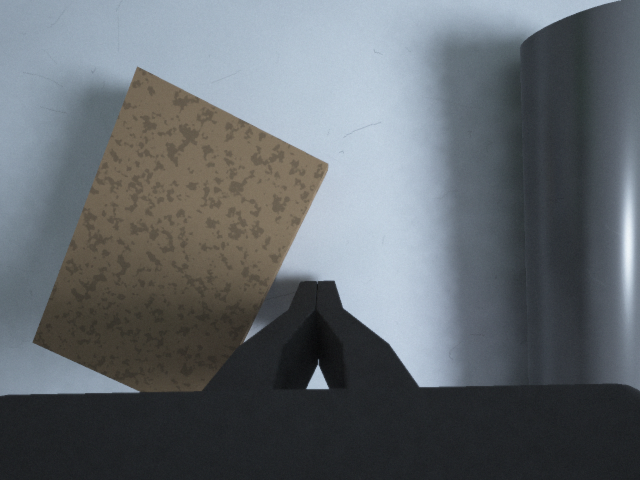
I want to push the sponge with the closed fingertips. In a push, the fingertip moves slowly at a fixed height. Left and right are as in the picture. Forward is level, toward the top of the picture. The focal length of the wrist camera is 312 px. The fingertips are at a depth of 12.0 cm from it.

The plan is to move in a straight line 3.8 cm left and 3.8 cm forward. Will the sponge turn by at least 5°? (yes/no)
yes

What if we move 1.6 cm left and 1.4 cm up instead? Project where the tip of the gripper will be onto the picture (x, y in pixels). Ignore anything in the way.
[271, 320]
